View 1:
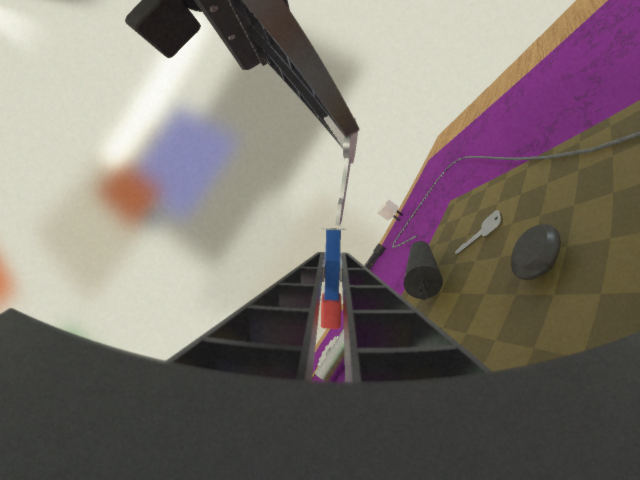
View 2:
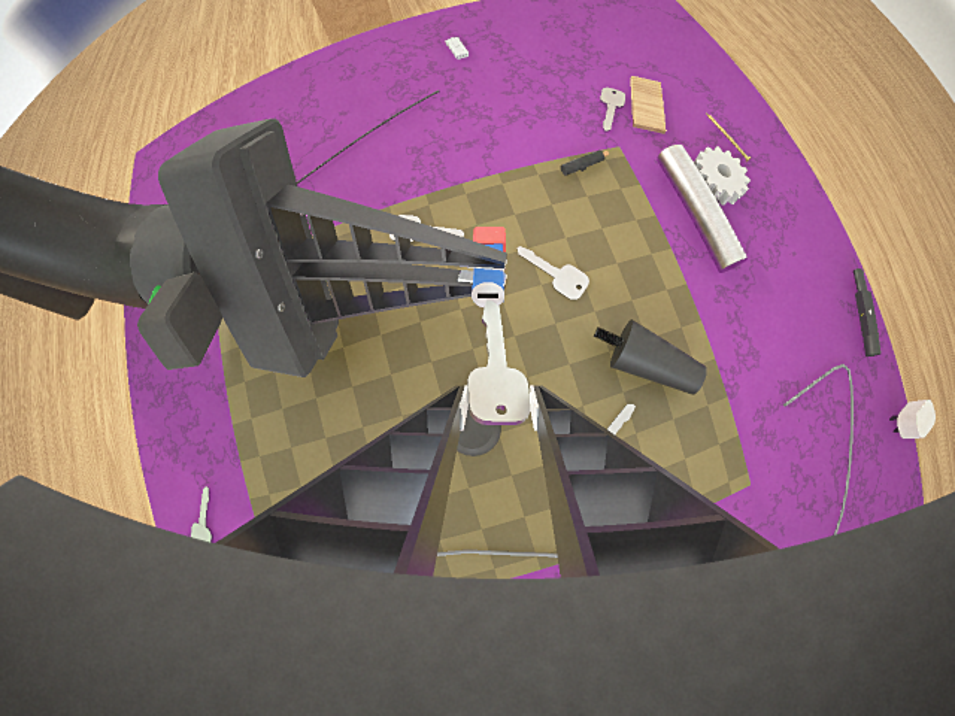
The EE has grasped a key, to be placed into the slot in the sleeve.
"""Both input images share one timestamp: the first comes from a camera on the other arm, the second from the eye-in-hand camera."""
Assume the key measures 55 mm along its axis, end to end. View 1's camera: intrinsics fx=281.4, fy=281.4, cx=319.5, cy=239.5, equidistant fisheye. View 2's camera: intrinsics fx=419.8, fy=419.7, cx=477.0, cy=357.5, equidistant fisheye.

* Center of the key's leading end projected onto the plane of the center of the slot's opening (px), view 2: (488, 299)
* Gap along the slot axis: 1.9 mm
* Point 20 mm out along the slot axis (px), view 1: (334, 188)
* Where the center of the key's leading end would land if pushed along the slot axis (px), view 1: (337, 229)
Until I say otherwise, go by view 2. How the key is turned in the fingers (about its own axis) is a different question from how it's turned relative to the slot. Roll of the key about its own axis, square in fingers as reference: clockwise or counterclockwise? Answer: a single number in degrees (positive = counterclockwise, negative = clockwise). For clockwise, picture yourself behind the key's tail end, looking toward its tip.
-11
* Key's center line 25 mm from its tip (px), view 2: (494, 350)
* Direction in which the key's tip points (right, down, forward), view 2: [-0.06, -0.82, 0.57]
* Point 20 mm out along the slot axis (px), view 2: (487, 328)
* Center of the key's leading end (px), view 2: (488, 302)
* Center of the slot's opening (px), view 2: (488, 295)
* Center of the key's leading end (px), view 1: (337, 225)
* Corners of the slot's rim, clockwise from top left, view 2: (477, 292), (498, 292), (498, 298), (477, 298)
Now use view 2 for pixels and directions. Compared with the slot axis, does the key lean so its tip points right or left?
Left
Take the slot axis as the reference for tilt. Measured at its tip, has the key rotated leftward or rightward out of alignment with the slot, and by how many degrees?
Leftward, 6°
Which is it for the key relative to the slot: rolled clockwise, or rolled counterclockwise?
Clockwise
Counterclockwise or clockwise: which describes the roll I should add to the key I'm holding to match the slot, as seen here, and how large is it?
Counterclockwise, 11°.
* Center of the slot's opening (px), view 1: (333, 228)
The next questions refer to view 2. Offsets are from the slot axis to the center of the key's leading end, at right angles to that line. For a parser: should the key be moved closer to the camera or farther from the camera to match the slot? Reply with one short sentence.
It should be moved closer to the camera.
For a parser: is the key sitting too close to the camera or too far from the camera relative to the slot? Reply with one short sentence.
It is too far from the camera.
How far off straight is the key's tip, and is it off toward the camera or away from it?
8°, toward the camera
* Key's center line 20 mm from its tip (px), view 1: (343, 185)
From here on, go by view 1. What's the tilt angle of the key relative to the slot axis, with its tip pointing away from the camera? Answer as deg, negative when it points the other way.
-5
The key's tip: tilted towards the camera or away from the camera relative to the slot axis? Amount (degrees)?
5° towards
